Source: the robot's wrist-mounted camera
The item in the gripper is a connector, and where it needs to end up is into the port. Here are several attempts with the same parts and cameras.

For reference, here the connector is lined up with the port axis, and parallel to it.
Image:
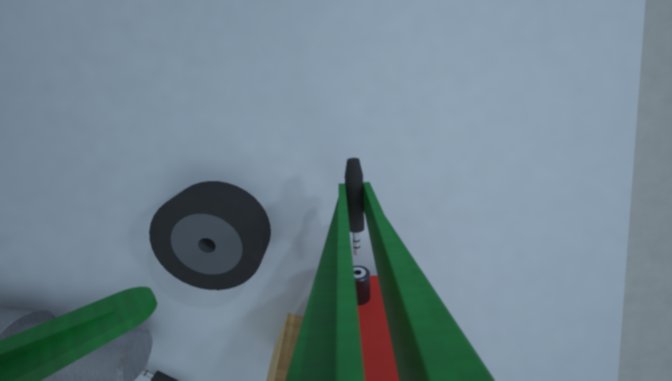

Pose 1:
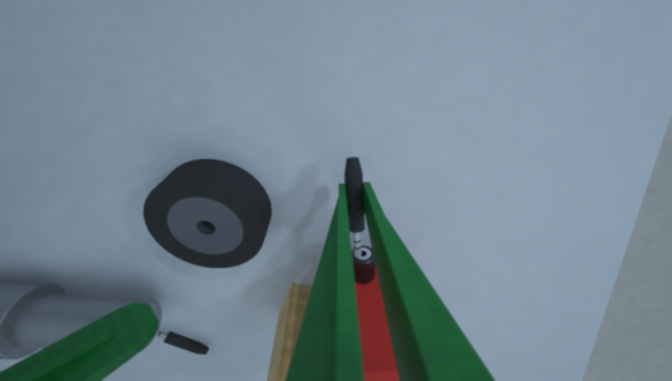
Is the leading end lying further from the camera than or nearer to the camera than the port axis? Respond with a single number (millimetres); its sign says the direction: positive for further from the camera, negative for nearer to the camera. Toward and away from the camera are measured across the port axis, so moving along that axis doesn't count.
-3
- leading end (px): [357, 255]

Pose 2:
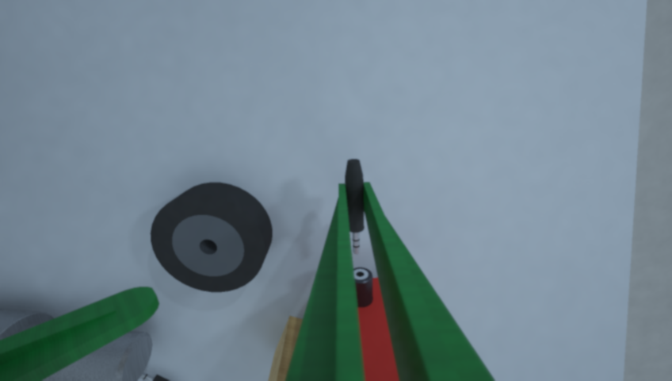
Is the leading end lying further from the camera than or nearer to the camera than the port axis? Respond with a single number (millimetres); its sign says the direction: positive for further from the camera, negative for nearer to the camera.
3
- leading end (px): [356, 252]

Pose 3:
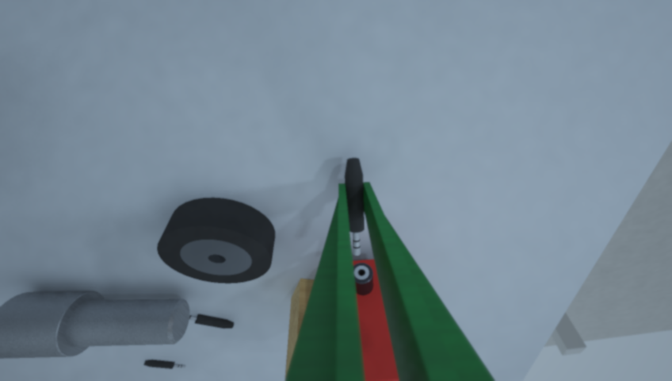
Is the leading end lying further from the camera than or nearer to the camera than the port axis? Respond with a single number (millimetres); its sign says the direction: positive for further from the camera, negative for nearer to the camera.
-1
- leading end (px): [356, 254]

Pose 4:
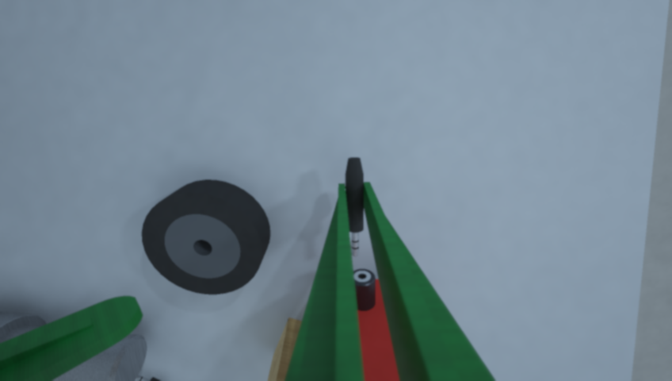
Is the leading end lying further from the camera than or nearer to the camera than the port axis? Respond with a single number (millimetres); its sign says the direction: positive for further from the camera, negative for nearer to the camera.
6
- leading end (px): [355, 255]

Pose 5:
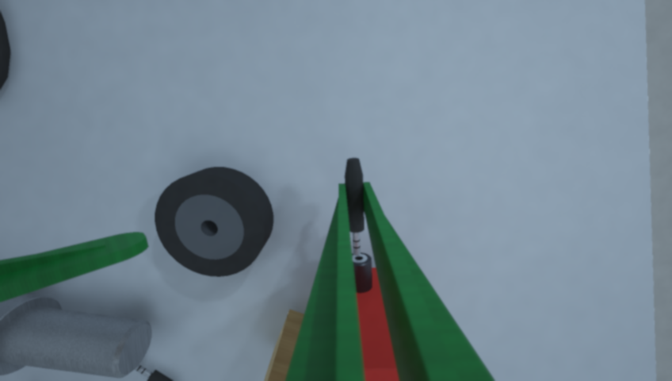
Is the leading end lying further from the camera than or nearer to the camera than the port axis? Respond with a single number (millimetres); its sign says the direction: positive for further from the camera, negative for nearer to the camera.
0
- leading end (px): [356, 254]

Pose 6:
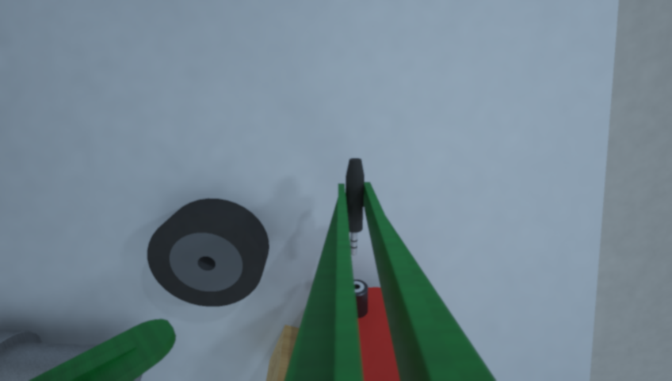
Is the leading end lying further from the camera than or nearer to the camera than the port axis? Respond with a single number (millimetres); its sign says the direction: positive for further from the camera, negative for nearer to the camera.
-1
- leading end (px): [353, 254]

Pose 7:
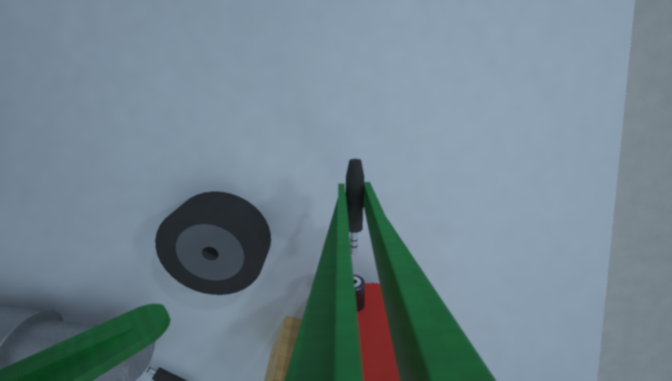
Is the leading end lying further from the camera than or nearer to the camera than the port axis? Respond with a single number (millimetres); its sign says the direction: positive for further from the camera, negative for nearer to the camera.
-3
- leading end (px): [353, 253]
